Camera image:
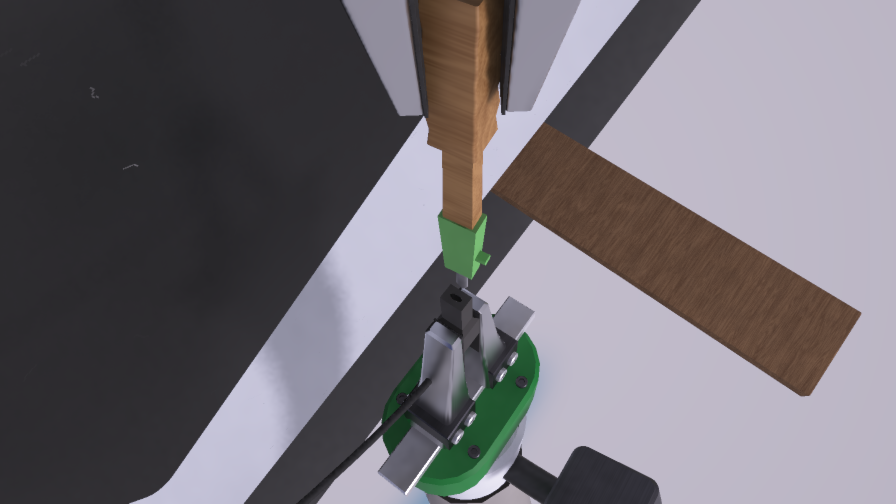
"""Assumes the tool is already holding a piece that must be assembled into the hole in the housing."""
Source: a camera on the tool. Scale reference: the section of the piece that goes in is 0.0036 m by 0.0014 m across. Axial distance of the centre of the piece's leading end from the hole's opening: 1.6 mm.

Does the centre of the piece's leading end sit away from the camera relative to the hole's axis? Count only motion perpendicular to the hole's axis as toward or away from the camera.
yes

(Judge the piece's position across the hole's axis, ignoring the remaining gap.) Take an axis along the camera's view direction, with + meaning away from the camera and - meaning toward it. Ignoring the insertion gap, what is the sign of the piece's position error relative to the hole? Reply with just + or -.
+

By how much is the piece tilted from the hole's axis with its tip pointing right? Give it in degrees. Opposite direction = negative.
-1

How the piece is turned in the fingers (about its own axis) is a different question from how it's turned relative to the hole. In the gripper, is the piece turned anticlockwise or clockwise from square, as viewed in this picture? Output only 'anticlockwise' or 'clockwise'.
clockwise

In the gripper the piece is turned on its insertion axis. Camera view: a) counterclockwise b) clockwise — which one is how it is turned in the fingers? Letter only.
b

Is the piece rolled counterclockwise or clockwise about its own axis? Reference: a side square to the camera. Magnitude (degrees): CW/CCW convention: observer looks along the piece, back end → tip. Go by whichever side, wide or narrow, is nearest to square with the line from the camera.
clockwise, 28°

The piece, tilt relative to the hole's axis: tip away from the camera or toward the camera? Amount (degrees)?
away, 1°

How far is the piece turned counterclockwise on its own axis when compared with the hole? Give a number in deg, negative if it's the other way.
7

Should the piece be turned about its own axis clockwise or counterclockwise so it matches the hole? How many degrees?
clockwise, 7°
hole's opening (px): [455, 297]
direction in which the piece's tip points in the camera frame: [0.02, 0.51, 0.86]
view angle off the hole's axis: 26°
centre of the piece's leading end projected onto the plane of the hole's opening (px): [462, 289]
